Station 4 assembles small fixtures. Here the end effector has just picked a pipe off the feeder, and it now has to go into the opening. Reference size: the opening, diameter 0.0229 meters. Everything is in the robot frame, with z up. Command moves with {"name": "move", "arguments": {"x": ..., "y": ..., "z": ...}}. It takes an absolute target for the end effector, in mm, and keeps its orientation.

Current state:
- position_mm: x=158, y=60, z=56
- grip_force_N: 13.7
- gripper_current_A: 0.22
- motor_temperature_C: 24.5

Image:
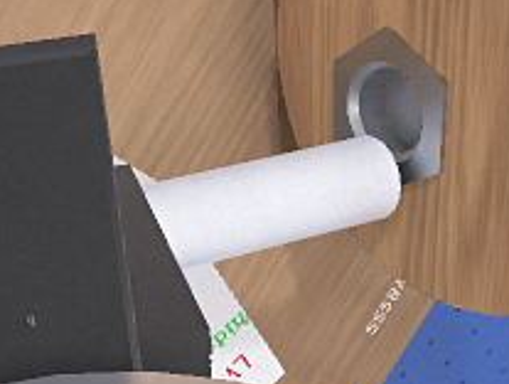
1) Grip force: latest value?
13.7 N
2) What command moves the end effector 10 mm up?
{"name": "move", "arguments": {"x": 158, "y": 60, "z": 66}}
